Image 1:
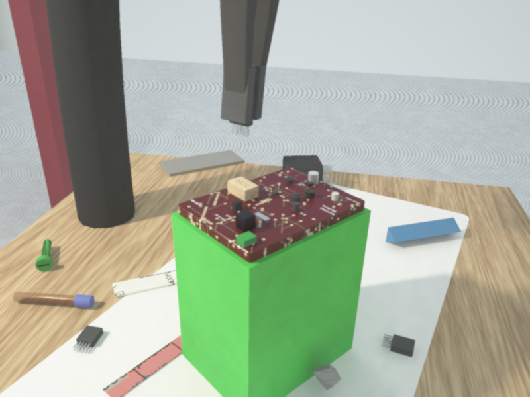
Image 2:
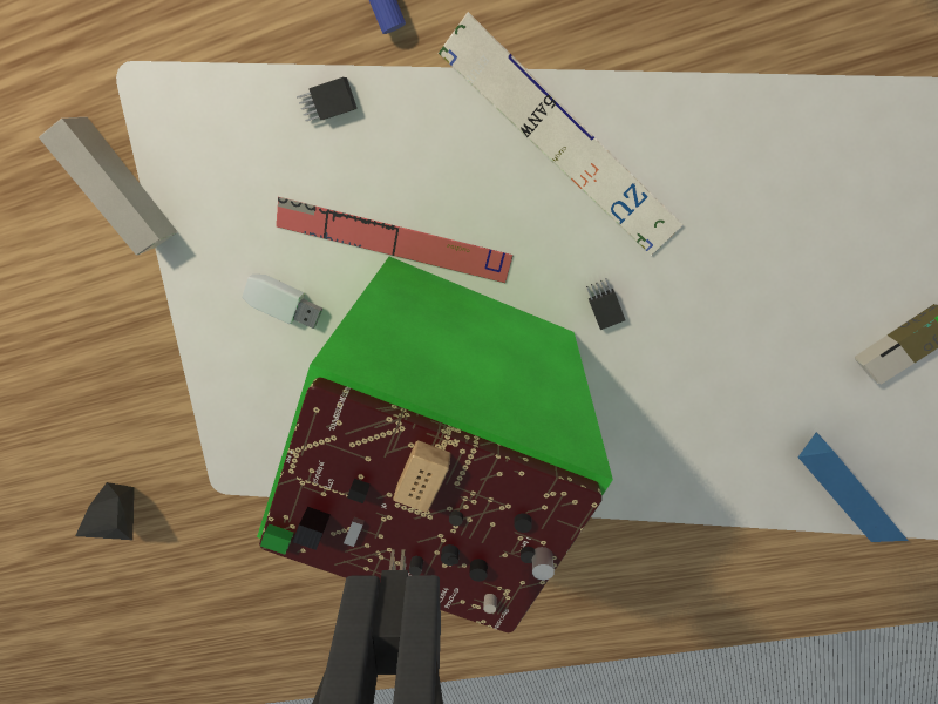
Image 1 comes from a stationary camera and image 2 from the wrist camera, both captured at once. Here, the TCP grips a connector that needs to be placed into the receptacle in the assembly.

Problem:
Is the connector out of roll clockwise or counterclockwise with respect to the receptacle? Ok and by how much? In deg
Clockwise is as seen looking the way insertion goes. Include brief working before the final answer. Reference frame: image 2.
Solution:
Across its tip, its midline runs from [393, 564] to [406, 564]
Matched to the receptacle, that would run from [393, 563] to [405, 566]
So it's rolled about 22° counterclockwise
Answer: 22° counterclockwise
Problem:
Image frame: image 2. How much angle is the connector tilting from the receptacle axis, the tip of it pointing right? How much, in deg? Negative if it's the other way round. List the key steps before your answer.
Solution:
Tip at [399, 564]
20 mm back along its center line: [390, 637]
If it were straight, that would be at [383, 635]
The difference has a component of 8.0 px right
At about 4.49 px/mm, that's 8.0 / 4.49 = 1.8 mm
Its tail end leans asin(1.8 / 20) = 5° that way, so its tip points left
Answer: -5
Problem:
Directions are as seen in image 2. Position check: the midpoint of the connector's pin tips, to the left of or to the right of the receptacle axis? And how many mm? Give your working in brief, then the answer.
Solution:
Tip at [399, 564], receptacle at [420, 485]
Gap along the axis ≈ 33.5 mm
Pushed straight in, it lands at [419, 480]
Its miss has a component of 2.0 px left
Scale that way ≈ 3.21 px/mm
Offset = 2.0 / 3.21 = 0.6 mm
Answer: 0.6 mm left
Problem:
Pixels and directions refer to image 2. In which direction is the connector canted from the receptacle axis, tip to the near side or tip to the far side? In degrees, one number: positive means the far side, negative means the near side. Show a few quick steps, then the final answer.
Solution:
If it were straight, the connector would be seen about 48° from end-on
It's seen about 50° from end-on
Its tail end leans 50 - 48 = 2° to the far side, so its tip points to the near side
Answer: -2
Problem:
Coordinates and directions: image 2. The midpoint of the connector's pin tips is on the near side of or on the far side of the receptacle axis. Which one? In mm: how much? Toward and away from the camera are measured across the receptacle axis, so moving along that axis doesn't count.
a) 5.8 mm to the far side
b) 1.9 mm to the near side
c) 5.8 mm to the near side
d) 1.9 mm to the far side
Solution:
b
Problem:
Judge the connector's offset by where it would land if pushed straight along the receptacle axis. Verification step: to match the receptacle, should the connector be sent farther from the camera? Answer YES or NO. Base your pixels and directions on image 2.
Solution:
YES
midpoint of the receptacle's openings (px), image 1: [243, 182]
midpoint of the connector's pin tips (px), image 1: [240, 135]
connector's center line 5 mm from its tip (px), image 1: [240, 127]
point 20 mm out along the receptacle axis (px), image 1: [243, 155]
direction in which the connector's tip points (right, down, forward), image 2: [-0.01, -0.47, 0.88]
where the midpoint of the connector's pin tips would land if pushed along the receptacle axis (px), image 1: [240, 182]
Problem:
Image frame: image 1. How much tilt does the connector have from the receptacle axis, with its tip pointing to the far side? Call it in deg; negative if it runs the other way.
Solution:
-3
